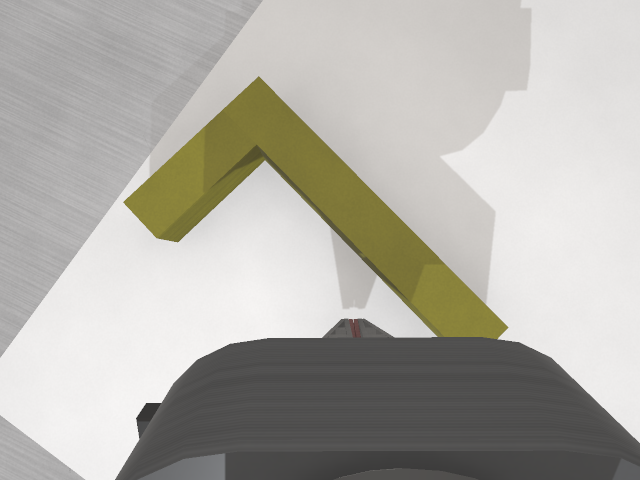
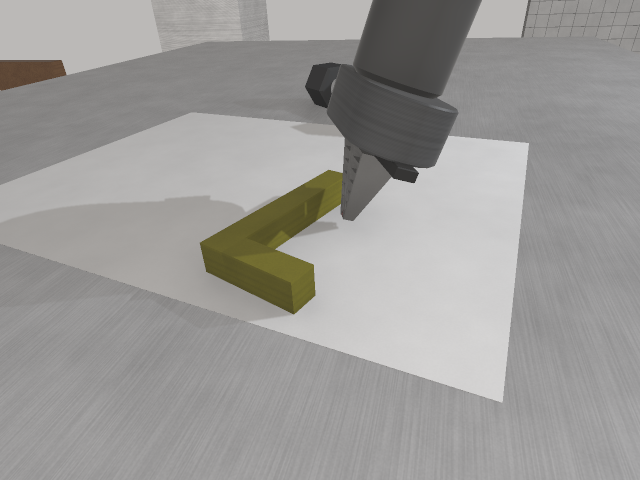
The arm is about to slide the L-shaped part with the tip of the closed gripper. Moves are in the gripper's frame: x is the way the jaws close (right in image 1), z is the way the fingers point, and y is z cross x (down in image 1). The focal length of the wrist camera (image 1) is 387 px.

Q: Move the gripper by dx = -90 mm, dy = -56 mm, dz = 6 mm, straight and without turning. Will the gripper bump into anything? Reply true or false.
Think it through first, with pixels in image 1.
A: Path of the gripper's tip: [352, 327] to [83, 168]
Height above the table: 6 mm to 19 mm
After 66 mm, a finger hits the L-shaped part at [170, 223].
Answer: true

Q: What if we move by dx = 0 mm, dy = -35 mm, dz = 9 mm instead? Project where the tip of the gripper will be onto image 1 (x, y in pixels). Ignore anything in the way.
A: [352, 224]

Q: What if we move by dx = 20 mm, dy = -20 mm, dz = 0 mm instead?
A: [411, 272]
